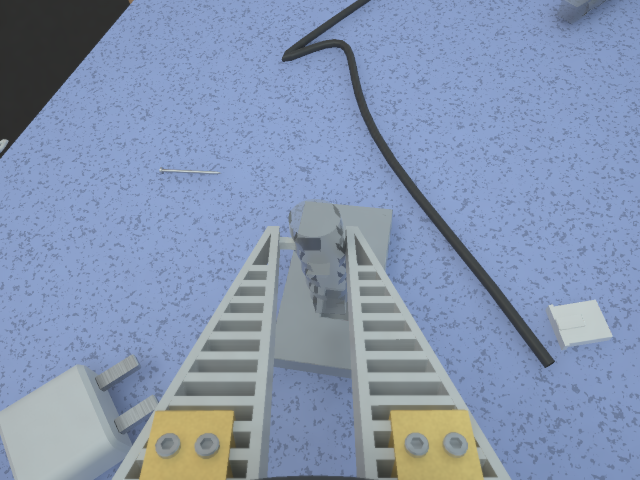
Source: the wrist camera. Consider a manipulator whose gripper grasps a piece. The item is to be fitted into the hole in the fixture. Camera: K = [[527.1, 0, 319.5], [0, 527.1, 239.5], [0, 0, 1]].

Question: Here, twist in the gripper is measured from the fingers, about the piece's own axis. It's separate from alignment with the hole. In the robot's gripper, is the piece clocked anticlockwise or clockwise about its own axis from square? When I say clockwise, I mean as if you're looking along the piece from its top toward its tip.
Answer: Clockwise
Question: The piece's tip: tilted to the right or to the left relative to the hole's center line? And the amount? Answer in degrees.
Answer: Right, 1 deg
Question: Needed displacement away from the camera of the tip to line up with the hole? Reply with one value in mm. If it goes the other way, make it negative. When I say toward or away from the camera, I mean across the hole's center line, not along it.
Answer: 8.2
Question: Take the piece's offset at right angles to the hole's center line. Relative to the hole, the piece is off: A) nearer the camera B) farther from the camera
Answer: A
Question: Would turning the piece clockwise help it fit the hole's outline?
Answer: Yes.
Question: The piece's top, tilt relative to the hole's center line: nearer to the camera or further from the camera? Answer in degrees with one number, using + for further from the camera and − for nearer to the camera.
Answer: -6
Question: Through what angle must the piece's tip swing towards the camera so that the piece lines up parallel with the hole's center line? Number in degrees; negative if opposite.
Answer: 6
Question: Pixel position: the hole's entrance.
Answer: [338, 304]
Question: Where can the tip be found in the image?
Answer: [332, 300]
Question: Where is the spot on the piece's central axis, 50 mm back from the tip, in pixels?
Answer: [320, 248]
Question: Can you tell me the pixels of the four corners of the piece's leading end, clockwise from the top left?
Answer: [319, 286], [347, 287], [345, 314], [316, 312]
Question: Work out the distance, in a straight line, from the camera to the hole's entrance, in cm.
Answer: 24.1 cm
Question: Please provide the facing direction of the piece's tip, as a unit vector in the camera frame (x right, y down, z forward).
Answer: [0.09, 0.44, 0.89]
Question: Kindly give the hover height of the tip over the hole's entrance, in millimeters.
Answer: 22.0 mm
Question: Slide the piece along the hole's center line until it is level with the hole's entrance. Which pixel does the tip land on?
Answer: [335, 321]
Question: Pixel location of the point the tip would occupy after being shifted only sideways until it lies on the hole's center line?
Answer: [335, 281]
